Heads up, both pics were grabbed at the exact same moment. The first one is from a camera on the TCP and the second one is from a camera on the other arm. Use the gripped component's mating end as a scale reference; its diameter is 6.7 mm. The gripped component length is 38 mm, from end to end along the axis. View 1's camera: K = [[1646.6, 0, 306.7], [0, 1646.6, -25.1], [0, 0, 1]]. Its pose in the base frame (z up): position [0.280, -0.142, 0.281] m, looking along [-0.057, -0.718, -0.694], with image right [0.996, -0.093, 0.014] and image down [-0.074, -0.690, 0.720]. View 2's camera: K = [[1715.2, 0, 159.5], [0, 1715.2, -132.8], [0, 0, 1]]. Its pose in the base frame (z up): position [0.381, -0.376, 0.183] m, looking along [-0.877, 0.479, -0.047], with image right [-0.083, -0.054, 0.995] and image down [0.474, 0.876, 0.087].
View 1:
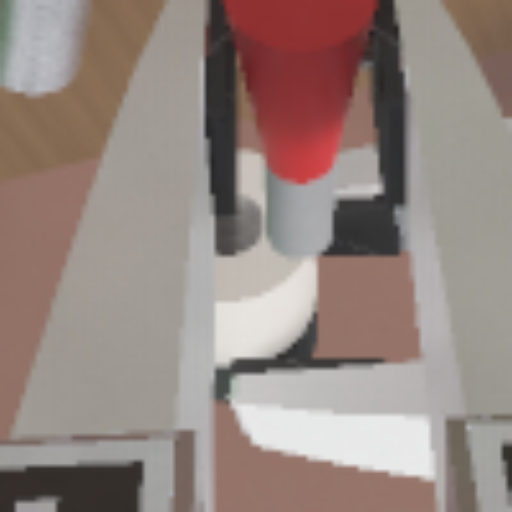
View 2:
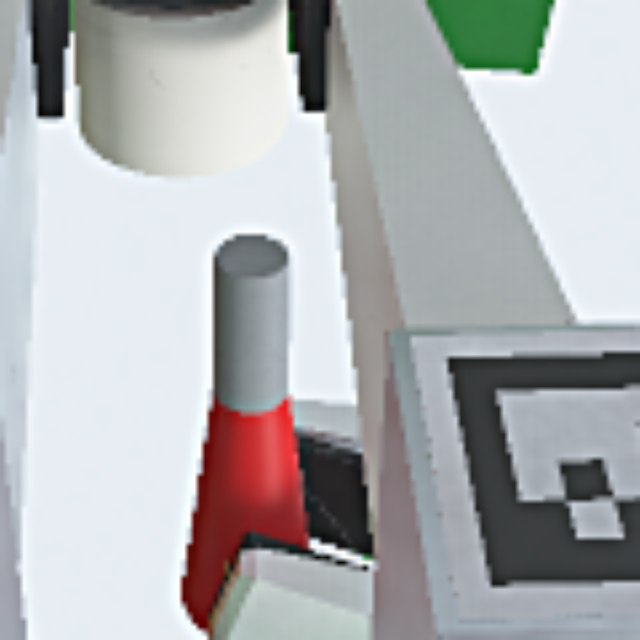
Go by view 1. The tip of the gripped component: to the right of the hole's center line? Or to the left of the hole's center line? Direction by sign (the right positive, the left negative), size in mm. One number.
7.2

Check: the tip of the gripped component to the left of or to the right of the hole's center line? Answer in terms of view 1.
Right

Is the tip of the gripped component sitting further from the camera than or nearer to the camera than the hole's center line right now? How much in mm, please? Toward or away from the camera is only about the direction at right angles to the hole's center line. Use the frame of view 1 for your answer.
Nearer, 6.7 mm

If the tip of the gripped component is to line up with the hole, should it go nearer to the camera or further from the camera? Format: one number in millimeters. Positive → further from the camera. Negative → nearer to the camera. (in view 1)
6.7

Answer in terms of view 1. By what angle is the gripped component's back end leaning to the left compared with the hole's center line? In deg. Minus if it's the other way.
-1.3

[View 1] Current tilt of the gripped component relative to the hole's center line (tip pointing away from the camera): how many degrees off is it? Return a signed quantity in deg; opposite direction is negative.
-1.0

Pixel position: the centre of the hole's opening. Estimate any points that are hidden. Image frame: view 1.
(228, 223)

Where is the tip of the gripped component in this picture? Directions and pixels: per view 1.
(299, 231)

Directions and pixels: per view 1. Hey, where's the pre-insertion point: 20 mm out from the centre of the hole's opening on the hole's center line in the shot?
(217, 118)

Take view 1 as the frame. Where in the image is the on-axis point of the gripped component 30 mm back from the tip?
(300, 48)

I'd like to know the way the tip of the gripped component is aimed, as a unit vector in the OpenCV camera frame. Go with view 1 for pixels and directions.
[-0.01, 0.64, 0.77]

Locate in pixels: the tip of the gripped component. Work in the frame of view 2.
(252, 255)

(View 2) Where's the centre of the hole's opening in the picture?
(182, 118)

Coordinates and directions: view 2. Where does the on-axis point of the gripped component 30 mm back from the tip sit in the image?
(249, 527)

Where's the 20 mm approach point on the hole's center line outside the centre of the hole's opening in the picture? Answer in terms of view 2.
(188, 302)

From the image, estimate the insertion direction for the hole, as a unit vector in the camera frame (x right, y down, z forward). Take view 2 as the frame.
[-0.03, -0.91, -0.41]

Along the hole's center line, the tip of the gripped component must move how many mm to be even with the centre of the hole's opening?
8.8 mm

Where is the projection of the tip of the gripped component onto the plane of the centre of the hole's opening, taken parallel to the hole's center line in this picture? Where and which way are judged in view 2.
(250, 168)

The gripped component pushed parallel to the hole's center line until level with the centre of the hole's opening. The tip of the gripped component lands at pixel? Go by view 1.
(301, 274)

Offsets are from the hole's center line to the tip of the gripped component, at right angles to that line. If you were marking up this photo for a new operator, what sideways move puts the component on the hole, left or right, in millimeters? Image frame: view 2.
Left, 5.7 mm

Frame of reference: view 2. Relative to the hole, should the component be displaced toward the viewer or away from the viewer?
Away from the viewer
